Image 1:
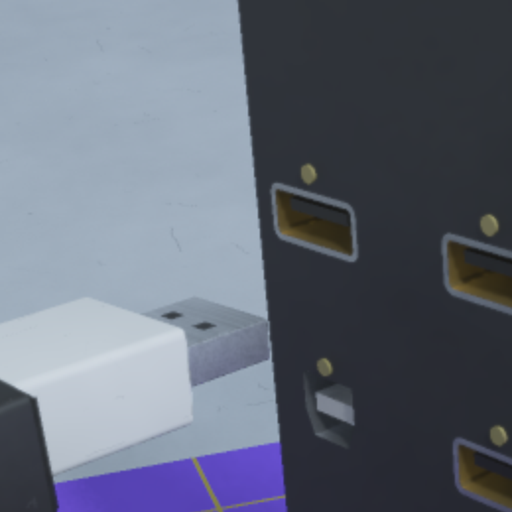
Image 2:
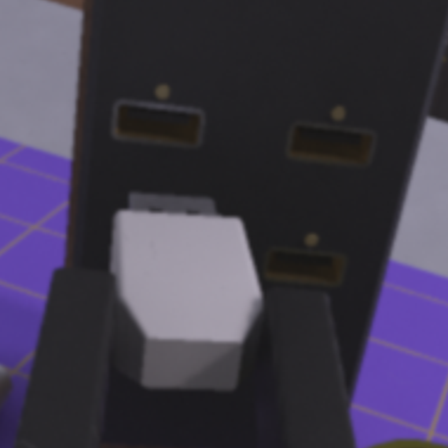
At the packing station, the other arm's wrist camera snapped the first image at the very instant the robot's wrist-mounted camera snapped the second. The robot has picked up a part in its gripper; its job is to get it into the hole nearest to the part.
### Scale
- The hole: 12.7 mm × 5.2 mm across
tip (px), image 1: (232, 326)
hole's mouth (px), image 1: (313, 221)
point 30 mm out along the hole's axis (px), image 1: (81, 301)
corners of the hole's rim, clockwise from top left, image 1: (274, 187), (350, 210), (354, 256), (279, 232)
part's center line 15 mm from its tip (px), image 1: (117, 366)
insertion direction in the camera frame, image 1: [0.76, -0.32, 0.56]
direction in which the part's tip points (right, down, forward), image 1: [0.74, -0.30, 0.60]
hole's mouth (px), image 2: (158, 124)
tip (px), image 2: (170, 209)
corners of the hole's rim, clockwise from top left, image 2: (118, 103), (201, 113), (197, 144), (115, 135)
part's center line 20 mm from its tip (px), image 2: (179, 275)
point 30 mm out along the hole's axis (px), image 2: (159, 215)
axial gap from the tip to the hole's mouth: 13.9 mm
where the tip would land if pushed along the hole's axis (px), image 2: (169, 168)
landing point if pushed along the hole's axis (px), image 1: (333, 289)
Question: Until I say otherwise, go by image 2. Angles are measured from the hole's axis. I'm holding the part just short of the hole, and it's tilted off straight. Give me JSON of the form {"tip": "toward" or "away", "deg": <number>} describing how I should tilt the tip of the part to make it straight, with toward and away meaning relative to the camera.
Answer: {"tip": "toward", "deg": 2}
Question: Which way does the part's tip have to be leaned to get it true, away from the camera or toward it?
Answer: Toward
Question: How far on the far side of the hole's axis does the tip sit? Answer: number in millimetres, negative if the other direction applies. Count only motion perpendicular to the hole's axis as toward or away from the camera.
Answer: +7.4
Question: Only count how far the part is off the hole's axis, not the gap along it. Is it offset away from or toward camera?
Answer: Away
